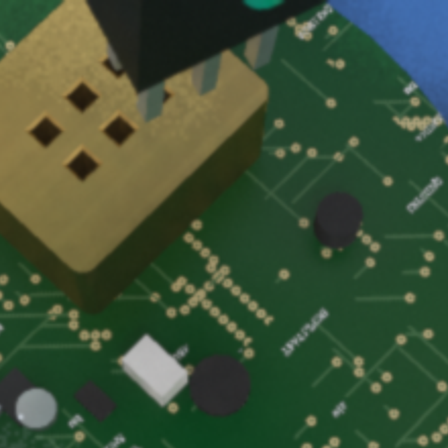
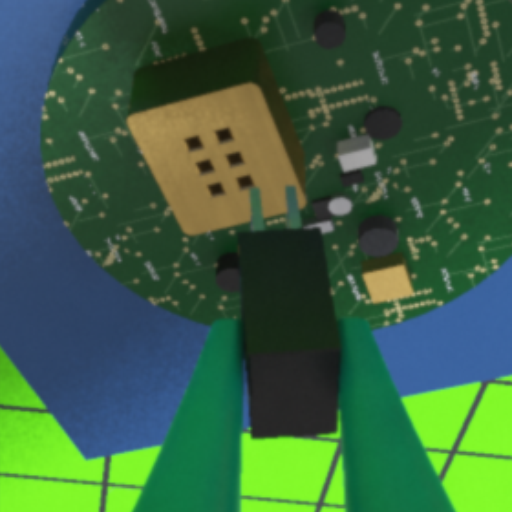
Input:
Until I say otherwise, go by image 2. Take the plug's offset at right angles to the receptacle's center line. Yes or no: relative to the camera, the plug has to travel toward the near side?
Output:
No
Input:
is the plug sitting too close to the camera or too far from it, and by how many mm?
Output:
too close to the camera, 5.6 mm
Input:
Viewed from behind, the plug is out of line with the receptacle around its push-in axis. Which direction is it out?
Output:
Clockwise
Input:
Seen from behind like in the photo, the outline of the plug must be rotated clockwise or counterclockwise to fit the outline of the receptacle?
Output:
counterclockwise
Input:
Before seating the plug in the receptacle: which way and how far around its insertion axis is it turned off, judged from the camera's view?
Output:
clockwise 17°
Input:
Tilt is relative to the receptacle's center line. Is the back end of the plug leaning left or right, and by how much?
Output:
Right, 4°
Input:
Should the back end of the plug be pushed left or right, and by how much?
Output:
Left, 4°
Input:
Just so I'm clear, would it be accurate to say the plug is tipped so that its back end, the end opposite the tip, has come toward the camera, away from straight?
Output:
Yes
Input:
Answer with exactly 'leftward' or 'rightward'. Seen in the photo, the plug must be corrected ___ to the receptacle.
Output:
leftward
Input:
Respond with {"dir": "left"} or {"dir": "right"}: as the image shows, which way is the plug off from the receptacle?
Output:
{"dir": "right"}
